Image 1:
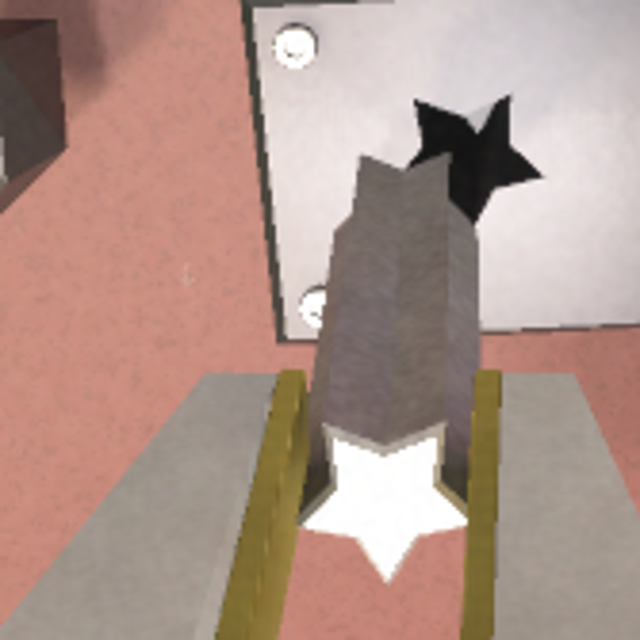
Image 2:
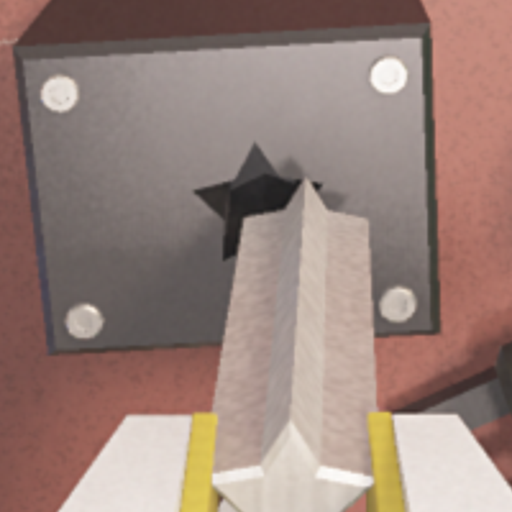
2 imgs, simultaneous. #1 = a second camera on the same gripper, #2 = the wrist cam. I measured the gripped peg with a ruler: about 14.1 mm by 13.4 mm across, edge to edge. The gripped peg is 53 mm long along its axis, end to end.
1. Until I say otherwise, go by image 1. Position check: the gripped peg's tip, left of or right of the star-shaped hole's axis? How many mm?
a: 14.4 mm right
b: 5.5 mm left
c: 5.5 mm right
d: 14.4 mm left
b
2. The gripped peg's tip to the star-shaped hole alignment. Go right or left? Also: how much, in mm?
right, 5.5 mm
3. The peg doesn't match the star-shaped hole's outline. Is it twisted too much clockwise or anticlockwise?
clockwise
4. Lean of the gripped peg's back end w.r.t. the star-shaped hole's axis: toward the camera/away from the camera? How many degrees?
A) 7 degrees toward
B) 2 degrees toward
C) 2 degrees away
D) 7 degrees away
B
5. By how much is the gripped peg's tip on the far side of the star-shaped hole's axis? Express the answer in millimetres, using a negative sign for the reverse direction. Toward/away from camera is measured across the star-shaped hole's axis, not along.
1.2
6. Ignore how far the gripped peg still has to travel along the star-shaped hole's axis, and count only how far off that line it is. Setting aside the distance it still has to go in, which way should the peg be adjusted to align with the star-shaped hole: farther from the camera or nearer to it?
Nearer
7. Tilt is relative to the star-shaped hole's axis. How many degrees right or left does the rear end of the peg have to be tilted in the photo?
2° left.
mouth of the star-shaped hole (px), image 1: (466, 157)
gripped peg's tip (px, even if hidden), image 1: (405, 206)
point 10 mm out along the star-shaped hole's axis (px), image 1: (463, 198)
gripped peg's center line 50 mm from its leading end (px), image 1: (387, 477)
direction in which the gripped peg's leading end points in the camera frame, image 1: [-0.04, -0.27, 0.96]
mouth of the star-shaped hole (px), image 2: (259, 207)
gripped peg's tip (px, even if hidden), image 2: (306, 234)
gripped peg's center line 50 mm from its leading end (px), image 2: (291, 483)
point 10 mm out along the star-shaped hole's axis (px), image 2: (257, 237)
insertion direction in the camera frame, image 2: [0.00, -0.27, 0.96]
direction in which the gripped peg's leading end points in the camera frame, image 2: [0.03, -0.30, 0.95]
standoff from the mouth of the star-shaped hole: 10.7 mm
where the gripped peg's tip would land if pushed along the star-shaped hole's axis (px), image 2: (305, 202)
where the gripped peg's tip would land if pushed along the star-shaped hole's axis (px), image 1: (412, 162)
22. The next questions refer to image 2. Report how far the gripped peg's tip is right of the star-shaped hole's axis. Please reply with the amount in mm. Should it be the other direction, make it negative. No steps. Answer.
5.6
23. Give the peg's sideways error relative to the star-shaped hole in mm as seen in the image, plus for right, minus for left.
+5.6 mm
